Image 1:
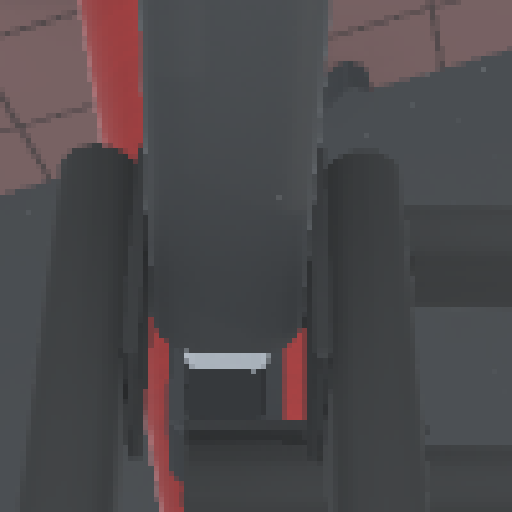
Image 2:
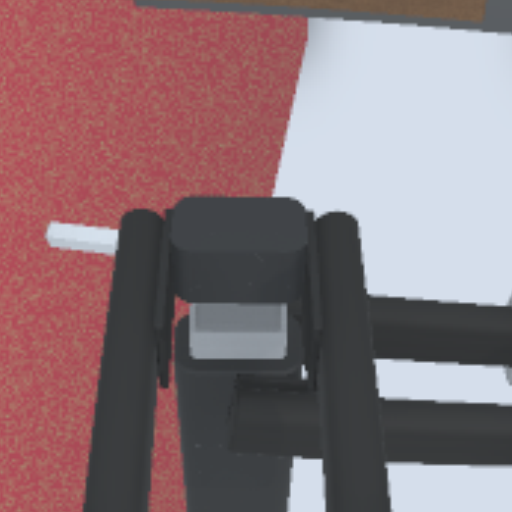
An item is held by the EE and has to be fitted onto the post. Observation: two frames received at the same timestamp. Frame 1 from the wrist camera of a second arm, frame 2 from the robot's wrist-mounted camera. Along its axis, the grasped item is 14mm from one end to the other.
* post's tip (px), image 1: (227, 299)
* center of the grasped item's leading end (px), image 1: (226, 350)
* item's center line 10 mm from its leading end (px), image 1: (226, 392)
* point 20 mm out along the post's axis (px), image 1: (226, 388)
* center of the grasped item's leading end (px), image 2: (238, 276)
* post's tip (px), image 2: (238, 314)
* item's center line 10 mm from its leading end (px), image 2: (239, 238)
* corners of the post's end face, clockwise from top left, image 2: (190, 296), (286, 297), (287, 333), (188, 332)
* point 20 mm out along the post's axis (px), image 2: (239, 242)
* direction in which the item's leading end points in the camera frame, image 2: [-0.04, 0.74, 0.67]
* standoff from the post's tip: 10.9 mm
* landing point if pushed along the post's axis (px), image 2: (238, 314)
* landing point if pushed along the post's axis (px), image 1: (227, 299)

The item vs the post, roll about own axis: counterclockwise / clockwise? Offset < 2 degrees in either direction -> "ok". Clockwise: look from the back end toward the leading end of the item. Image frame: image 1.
ok

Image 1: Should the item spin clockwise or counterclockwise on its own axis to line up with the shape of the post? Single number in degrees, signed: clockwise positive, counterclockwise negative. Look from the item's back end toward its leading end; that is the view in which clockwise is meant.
0.0
